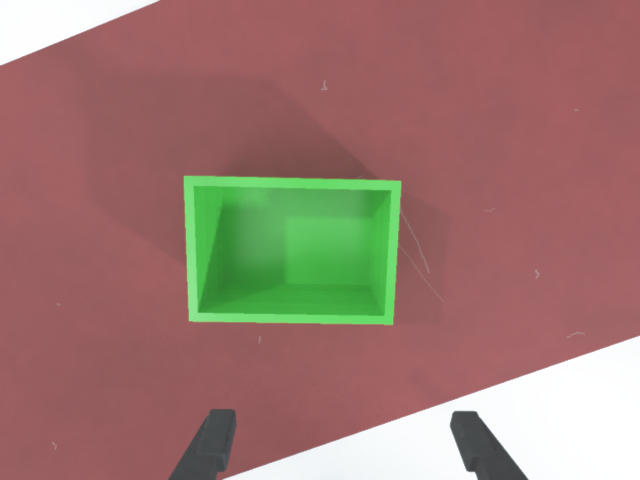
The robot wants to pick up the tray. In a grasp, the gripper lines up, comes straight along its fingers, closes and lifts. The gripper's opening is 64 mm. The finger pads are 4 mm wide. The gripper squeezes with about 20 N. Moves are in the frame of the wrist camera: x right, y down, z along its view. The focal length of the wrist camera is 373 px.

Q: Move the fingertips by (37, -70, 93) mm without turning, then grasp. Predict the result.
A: It's held firmly, and lifts cleanly.

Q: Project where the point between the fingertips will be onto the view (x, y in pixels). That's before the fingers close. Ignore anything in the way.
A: (400, 208)

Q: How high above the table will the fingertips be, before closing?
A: 13 mm

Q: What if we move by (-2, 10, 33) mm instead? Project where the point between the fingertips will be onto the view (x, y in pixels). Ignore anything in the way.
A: (333, 403)

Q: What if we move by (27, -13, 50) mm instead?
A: (398, 333)

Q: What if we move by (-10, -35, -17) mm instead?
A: (307, 309)

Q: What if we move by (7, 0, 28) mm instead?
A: (356, 381)
